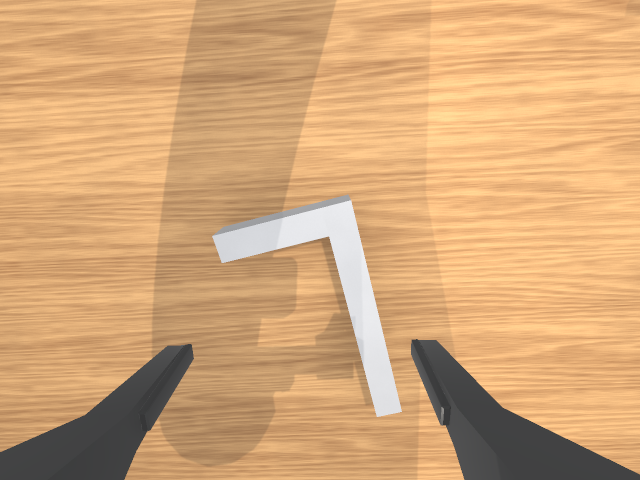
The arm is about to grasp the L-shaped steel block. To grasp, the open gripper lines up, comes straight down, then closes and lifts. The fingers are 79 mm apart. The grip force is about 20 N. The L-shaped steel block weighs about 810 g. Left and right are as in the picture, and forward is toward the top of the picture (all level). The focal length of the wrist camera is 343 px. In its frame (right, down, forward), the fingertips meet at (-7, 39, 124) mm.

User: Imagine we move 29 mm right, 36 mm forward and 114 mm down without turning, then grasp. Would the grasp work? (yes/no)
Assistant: no

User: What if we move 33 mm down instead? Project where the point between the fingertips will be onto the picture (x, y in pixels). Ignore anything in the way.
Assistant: (305, 307)

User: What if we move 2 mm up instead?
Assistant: (301, 352)

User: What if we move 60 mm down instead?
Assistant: (308, 283)

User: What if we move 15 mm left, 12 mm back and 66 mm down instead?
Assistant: (281, 300)

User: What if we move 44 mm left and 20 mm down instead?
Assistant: (200, 321)

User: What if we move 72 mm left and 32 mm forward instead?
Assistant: (87, 263)

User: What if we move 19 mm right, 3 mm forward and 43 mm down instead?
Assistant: (346, 292)
